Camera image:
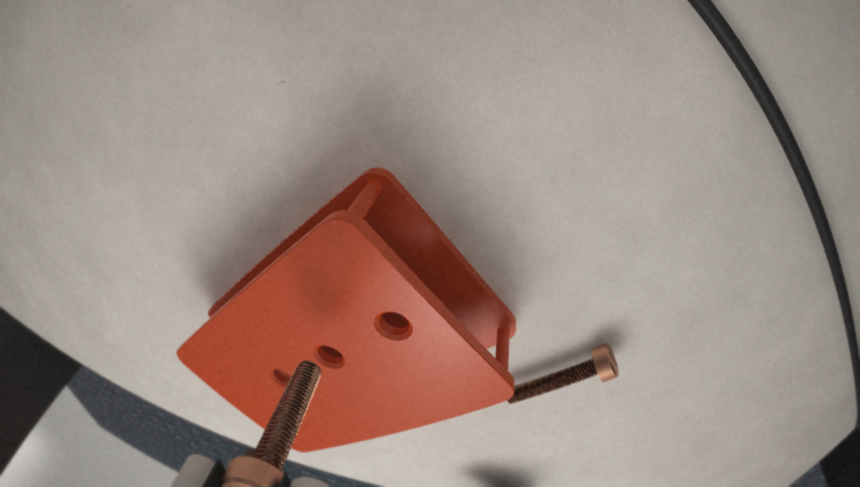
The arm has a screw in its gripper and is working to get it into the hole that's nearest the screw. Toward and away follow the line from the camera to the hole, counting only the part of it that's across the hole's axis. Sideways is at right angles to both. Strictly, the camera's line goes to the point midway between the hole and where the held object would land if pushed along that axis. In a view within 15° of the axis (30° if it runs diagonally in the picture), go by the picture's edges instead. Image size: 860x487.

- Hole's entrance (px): [328, 357]
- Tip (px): [309, 369]
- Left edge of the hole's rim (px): [316, 351]
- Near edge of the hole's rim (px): [332, 350]
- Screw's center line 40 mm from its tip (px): [264, 468]
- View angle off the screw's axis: 41 degrees
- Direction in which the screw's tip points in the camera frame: [0.02, -0.31, 0.95]
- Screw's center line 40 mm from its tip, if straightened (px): [254, 483]
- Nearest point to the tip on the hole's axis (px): [313, 389]
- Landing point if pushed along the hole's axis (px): [326, 336]

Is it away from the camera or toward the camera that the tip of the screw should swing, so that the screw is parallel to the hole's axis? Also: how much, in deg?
Toward, 17 degrees

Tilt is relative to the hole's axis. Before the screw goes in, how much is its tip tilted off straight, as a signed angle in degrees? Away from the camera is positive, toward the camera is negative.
+17°

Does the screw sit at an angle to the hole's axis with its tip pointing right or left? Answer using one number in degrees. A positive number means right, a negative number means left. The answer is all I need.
-1

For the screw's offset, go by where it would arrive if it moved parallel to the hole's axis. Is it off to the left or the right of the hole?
left

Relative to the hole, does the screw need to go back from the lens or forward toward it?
Back from the lens, 9.9 mm.

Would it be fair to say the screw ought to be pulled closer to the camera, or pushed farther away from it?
pushed
